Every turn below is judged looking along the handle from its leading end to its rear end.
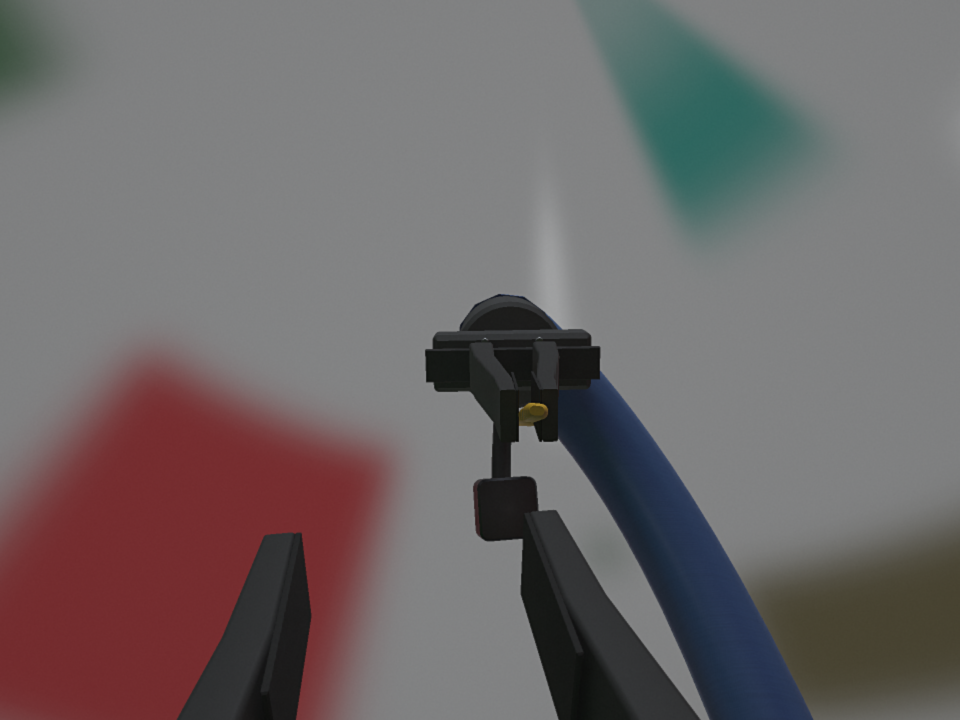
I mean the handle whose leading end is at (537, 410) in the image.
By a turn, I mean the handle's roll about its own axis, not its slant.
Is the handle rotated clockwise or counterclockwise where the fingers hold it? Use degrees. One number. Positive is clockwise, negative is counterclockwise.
6
